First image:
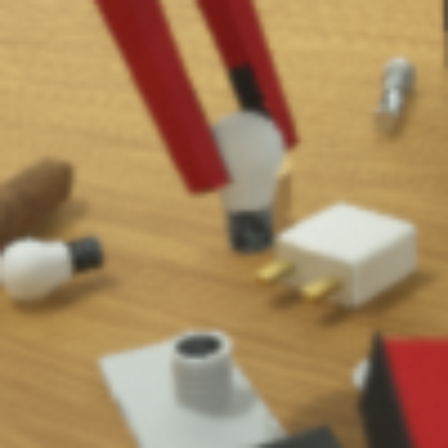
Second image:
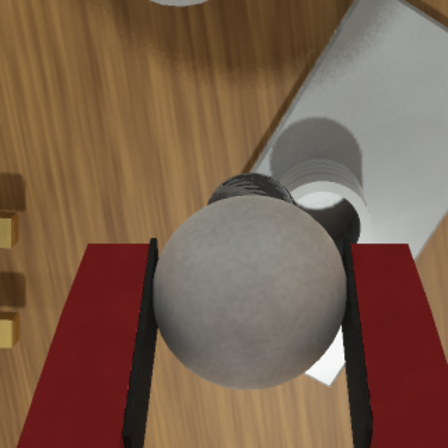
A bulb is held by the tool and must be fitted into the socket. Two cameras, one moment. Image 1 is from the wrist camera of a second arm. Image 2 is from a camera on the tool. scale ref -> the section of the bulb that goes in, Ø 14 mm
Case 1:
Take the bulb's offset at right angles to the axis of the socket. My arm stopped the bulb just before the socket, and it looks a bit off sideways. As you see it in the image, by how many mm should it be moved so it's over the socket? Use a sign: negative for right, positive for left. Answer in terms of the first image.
+18.1 mm
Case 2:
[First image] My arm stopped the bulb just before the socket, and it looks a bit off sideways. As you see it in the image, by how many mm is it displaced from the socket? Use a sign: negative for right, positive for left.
-18.1 mm
